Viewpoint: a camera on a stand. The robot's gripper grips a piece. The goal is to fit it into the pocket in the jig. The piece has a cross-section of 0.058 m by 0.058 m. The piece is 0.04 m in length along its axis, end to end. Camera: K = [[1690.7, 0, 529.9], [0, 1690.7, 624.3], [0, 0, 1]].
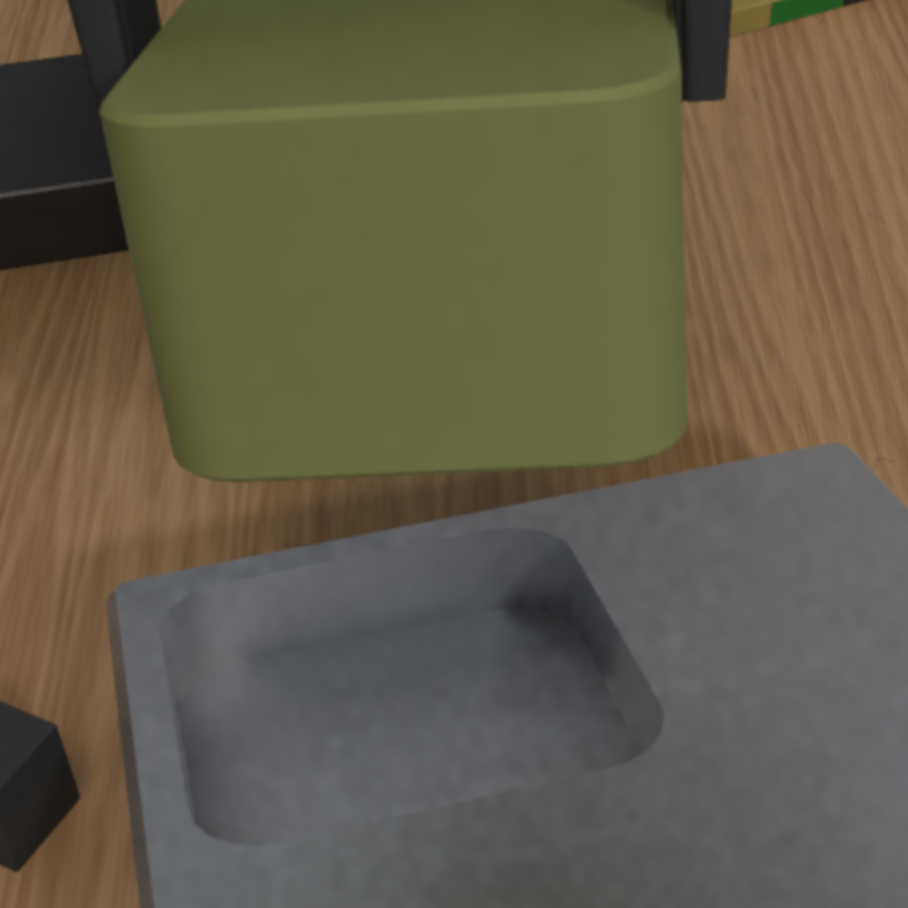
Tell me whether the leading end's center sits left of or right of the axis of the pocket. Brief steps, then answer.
Leading end at (443, 362), pocket at (398, 666)
Gap along the axis ≈ 43.1 mm
Pushed straight in, it lands at (474, 650)
Its miss has a component of 77.3 px right
Scale that way ≈ 7.37 px/mm
Offset = 77.3 / 7.37 = 10.5 mm
So: right
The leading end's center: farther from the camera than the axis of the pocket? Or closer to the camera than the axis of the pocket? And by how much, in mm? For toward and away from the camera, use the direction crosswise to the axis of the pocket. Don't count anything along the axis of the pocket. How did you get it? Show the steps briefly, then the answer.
Leading end at (443, 362), pocket at (398, 666)
Gap along the axis ≈ 43.1 mm
Pushed straight in, it lands at (474, 650)
Its miss has a component of 7.2 px farther from the camera
Scale that way ≈ 4.2 px/mm
Offset = 7.2 / 4.2 = 1.7 mm
So: farther, 1.7 mm
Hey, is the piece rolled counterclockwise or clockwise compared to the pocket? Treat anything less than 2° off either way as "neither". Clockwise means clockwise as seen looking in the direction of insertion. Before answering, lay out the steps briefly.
Across its leading end, its midline runs from (217, 372) to (673, 351)
Matched to the pocket, that would run from (214, 403) to (661, 322)
So it's rolled about 17° clockwise
So: clockwise
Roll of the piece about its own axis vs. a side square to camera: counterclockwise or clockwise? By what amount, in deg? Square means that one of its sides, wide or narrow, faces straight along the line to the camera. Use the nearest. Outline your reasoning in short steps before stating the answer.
Across its leading end, its midline runs from (217, 372) to (673, 351)
Square to the camera, that would run from (213, 385) to (671, 338)
So it's rolled about 7° clockwise
So: clockwise, 7°
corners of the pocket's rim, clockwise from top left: (153, 596), (553, 517), (687, 750), (196, 862)
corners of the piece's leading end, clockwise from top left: (256, 282), (667, 261), (682, 463), (168, 485)
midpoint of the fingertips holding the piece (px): (416, 99)
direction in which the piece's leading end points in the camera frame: [0.07, 0.83, 0.56]
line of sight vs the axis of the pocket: 55°
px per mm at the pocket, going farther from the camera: 4.2
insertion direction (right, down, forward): [0.07, 0.83, 0.56]
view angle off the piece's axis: 65°
